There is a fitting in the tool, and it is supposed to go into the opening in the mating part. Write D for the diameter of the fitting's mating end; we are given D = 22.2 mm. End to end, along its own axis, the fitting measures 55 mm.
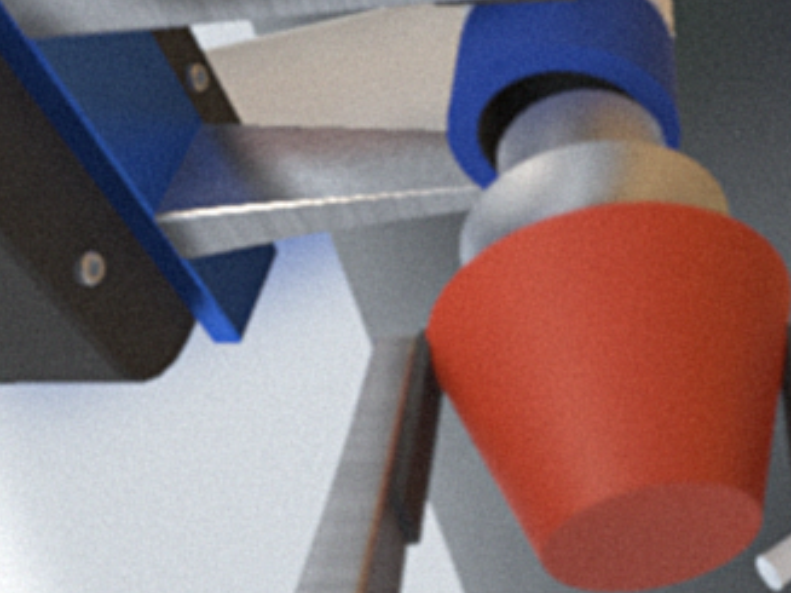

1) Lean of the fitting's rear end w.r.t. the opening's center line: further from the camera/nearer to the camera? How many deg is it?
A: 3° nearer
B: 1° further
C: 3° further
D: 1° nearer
A
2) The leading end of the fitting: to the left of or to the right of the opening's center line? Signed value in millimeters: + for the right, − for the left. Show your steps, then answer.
Tip at (581, 152), opening at (564, 137)
Gap along the axis ≈ 5.3 mm
Pushed straight in, it lands at (581, 124)
Its miss has a component of 16.9 px to the right
Scale that way ≈ 7.26 px/mm
Offset = 16.9 / 7.26 = 2.3 mm
Answer: 2.3
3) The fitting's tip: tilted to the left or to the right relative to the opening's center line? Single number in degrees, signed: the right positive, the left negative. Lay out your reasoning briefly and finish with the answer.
Tip at (581, 152)
50 mm back along its center line: (644, 492)
If it were straight, that would be at (573, 507)
The difference has a component of 69.8 px to the right
At about 10.16 px/mm, that's 69.8 / 10.16 = 6.9 mm
Its rear end leans asin(6.9 / 50) = 8° that way, so its tip points to the left
Answer: -8
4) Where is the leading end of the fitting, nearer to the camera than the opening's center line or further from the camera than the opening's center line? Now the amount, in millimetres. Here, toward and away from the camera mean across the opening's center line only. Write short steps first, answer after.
Tip at (581, 152), opening at (564, 137)
Gap along the axis ≈ 5.3 mm
Pushed straight in, it lands at (581, 124)
Its miss has a component of 13.1 px nearer to the camera
Scale that way ≈ 5.26 px/mm
Offset = 13.1 / 5.26 = 2.5 mm
Answer: nearer, 2.5 mm
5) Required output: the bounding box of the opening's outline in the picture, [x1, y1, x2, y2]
[480, 73, 647, 193]
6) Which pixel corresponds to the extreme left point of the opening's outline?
(480, 134)
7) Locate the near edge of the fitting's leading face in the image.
(582, 90)
